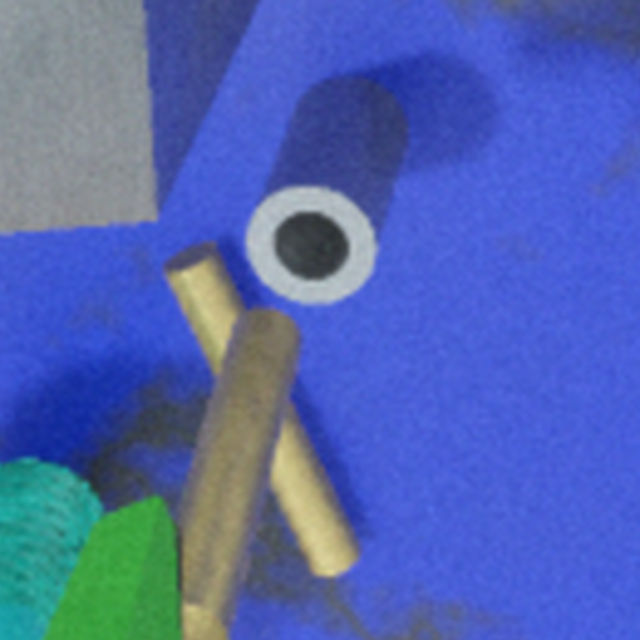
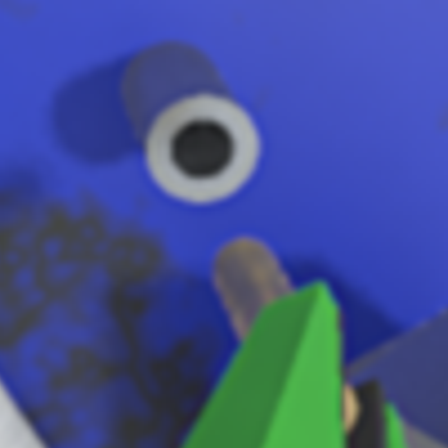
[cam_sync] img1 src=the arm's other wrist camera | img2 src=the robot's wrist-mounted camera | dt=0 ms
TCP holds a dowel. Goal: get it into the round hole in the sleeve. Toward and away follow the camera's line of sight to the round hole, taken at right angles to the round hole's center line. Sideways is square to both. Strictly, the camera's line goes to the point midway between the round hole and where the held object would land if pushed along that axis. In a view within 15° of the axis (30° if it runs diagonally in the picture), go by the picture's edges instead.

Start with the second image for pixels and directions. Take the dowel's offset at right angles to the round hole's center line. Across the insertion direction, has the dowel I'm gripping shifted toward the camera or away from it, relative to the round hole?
It has shifted away from the camera.

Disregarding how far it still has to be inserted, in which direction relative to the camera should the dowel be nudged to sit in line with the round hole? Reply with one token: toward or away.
toward

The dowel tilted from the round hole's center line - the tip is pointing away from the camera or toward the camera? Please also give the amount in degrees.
Away, 3.6°

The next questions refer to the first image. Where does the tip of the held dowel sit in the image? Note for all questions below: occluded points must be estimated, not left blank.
(266, 338)

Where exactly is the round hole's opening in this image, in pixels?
(311, 245)

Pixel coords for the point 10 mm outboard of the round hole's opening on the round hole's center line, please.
(294, 295)

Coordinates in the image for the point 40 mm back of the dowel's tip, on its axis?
(185, 636)

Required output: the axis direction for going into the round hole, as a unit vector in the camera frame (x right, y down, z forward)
[0.19, -0.53, 0.82]

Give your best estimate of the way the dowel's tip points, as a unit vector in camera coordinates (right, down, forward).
[0.17, -0.58, 0.79]

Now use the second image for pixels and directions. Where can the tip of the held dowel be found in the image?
(243, 268)

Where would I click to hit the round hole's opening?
(202, 149)

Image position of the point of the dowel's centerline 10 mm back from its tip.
(259, 298)

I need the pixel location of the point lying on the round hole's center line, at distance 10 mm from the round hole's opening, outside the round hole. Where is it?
(216, 176)

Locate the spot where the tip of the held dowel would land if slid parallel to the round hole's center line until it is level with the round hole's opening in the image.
(203, 187)

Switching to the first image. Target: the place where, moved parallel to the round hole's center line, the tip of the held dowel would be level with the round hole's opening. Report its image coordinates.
(313, 202)

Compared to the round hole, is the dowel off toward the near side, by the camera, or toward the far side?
Toward the near side, 4 mm.
